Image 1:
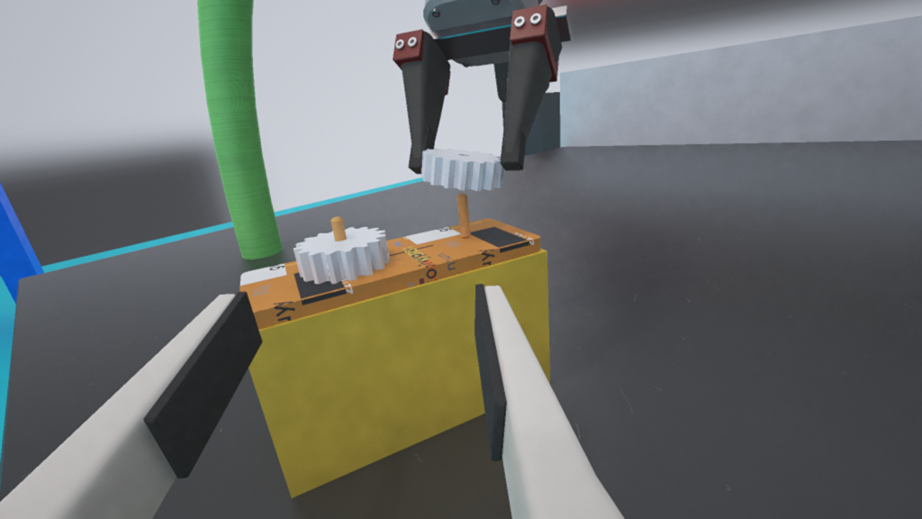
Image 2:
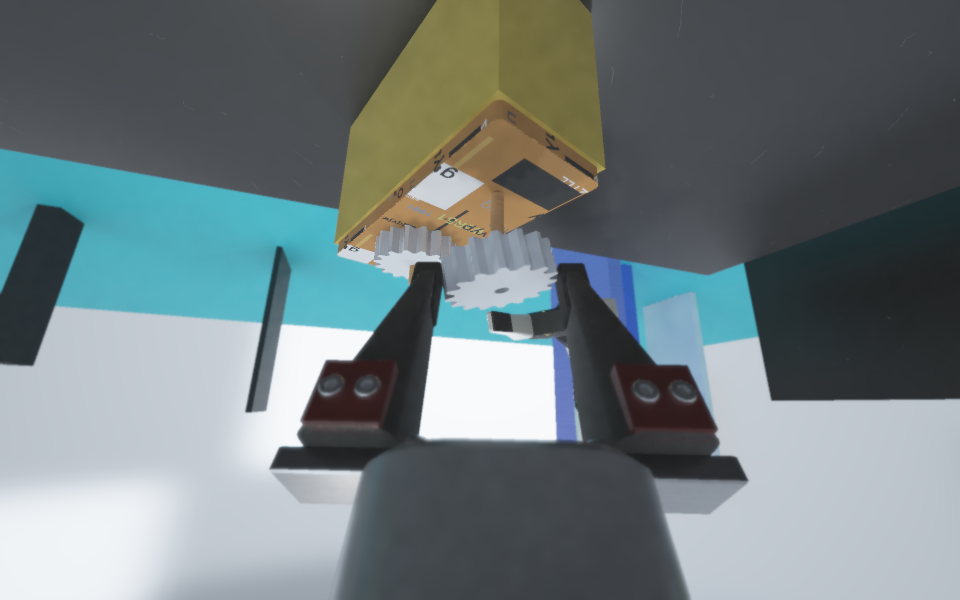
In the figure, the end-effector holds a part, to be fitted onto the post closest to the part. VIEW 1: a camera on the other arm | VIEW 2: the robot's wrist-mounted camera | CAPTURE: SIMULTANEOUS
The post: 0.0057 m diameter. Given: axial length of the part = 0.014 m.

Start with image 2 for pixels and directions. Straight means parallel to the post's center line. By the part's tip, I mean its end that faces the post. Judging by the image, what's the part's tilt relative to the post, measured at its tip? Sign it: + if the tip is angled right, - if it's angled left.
-11°

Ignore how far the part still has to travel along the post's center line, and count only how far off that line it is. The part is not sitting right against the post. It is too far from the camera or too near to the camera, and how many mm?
Too near to the camera, by 3 mm.

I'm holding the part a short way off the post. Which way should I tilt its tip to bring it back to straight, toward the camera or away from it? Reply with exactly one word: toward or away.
toward

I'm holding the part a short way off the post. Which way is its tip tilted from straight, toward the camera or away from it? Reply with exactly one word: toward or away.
away

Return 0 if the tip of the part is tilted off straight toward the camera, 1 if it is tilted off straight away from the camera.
1

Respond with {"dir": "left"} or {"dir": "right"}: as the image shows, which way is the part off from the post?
{"dir": "left"}

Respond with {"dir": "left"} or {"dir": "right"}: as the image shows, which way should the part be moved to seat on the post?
{"dir": "right"}

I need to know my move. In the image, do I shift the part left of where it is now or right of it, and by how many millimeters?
Right of it, 1 mm
